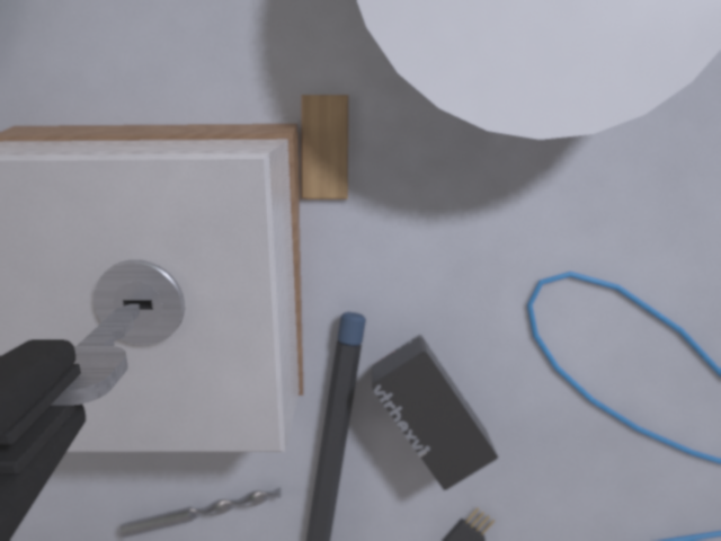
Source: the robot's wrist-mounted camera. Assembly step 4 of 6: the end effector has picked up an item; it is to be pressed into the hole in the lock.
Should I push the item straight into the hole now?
Yes. It's lined up and straight, so push it straight in.
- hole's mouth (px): (137, 304)
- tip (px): (135, 308)
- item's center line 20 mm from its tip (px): (104, 338)
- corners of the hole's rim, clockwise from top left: (122, 299), (152, 299), (153, 309), (123, 310)
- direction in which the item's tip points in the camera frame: [0.01, -0.31, 0.95]
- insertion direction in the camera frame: [0.02, -0.30, 0.95]
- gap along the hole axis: 1.9 mm
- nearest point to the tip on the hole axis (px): (135, 307)
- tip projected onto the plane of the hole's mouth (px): (137, 305)
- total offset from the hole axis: 0.3 mm
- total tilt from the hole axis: 0.2 degrees
